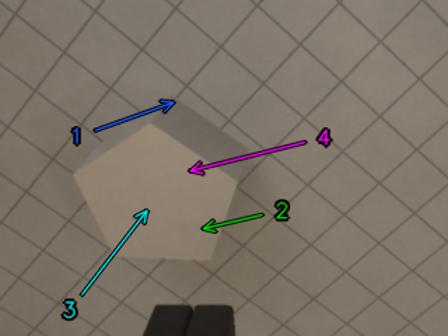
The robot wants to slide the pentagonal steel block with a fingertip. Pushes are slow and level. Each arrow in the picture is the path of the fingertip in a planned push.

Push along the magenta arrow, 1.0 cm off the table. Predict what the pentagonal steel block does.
It slides along with almost no turn.
